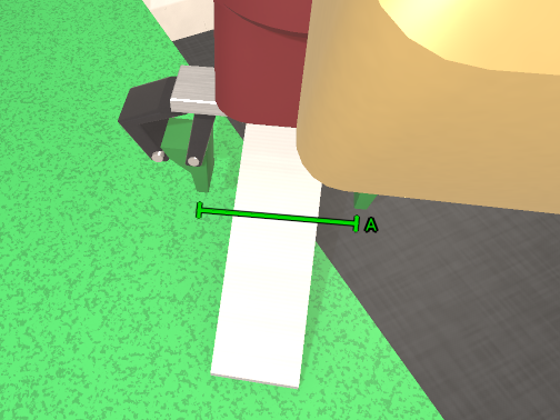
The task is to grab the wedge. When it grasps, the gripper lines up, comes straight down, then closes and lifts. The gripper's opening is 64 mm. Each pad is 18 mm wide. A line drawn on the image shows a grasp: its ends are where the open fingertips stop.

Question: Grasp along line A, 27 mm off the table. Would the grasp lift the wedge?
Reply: Yes
